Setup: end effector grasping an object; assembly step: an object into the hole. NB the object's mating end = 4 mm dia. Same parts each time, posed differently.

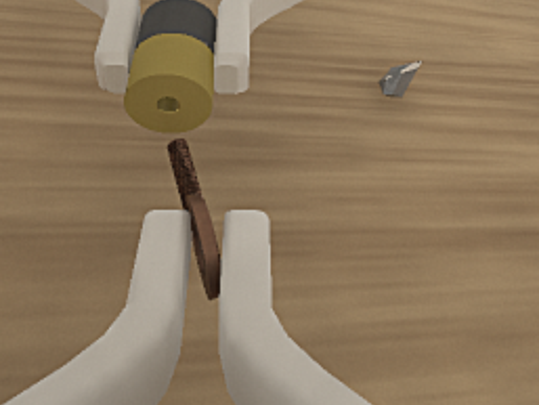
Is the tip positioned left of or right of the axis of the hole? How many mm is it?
Right, 2.8 mm
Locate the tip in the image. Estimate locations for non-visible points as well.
[176, 144]

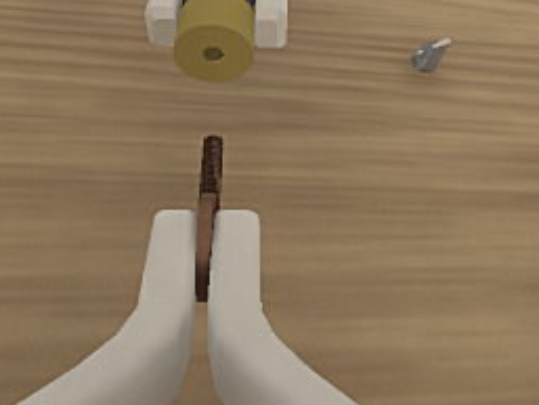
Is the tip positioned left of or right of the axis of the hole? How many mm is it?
Right, 2.2 mm
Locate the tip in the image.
[213, 140]

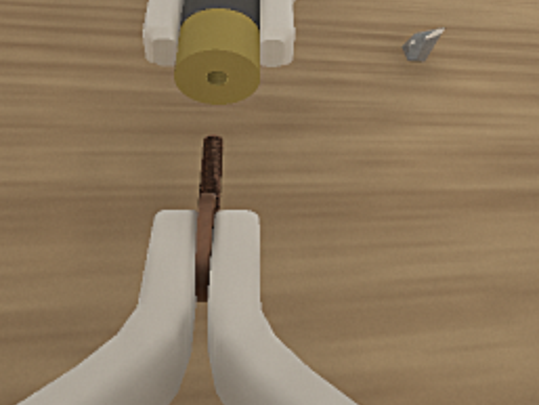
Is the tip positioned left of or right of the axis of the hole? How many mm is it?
0.0 mm
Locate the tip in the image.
[213, 140]

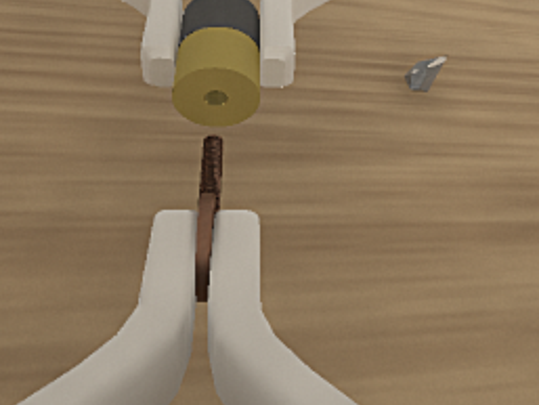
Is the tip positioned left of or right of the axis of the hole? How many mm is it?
0.0 mm
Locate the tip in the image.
[213, 140]
